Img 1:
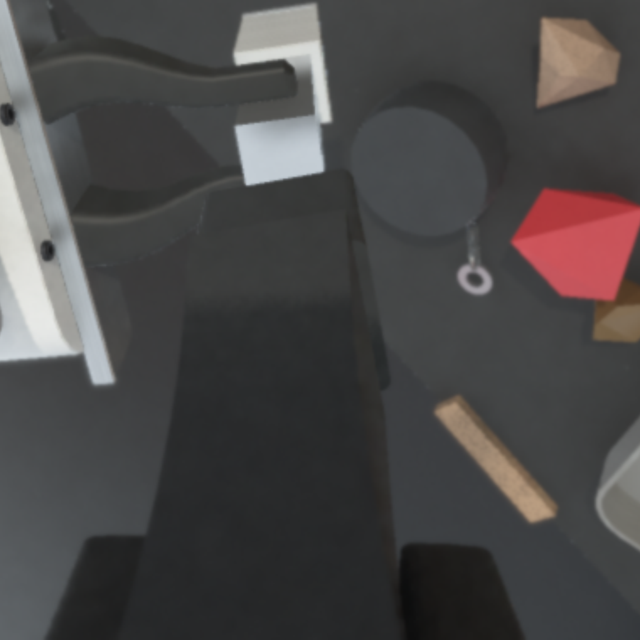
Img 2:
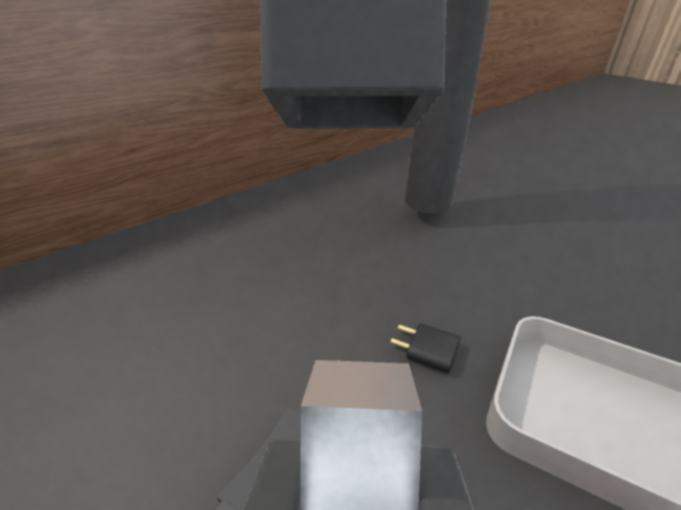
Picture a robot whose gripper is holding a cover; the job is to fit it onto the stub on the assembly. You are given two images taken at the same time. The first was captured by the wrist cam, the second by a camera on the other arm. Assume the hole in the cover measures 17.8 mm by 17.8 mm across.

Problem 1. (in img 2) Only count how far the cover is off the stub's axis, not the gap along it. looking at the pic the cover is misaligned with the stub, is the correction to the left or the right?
to the right

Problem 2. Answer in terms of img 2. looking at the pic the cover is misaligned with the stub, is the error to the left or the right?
to the left

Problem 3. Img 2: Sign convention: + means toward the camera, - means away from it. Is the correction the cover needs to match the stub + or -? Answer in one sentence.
The correction is +.

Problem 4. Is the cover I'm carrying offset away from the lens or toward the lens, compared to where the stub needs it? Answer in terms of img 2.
It's offset away from the lens.

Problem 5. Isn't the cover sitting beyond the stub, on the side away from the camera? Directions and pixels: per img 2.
Yes
